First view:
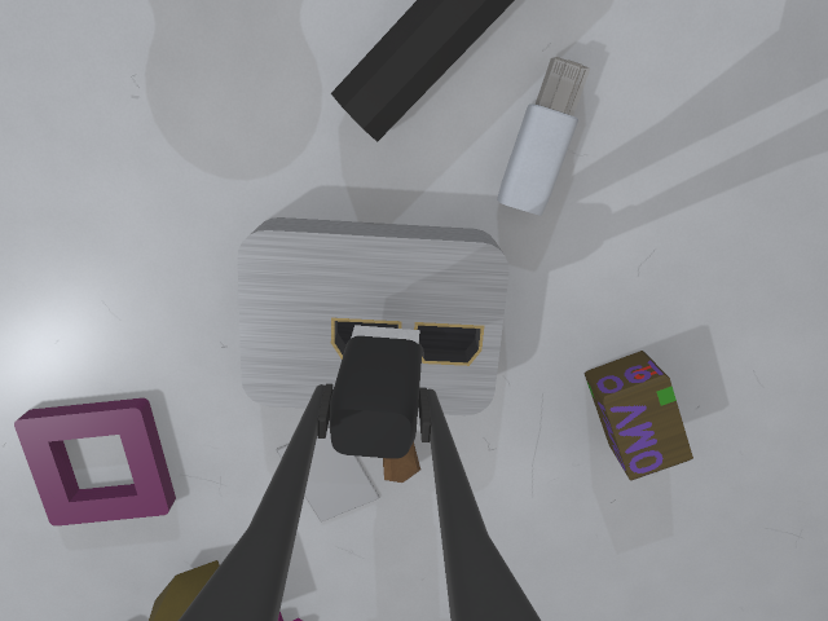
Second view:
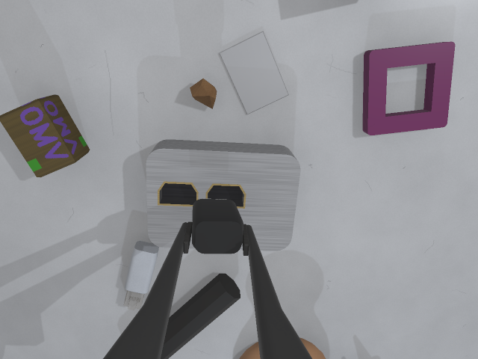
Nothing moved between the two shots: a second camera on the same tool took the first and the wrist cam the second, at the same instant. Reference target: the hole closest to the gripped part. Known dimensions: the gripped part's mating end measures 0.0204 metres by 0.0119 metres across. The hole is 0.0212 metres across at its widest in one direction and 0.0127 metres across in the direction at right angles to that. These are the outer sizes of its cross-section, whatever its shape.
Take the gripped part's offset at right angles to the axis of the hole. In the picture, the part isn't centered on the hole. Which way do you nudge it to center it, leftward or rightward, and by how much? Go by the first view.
Leftward, 7 mm
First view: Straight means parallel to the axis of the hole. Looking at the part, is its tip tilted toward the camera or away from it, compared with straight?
toward
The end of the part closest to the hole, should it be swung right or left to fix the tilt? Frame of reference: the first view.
It should be swung left.
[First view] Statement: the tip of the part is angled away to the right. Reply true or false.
true
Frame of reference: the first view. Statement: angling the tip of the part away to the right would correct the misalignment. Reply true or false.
false
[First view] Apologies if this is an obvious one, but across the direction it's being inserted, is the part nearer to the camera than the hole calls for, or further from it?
nearer
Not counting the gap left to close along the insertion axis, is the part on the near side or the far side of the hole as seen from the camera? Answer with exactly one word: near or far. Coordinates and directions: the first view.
near
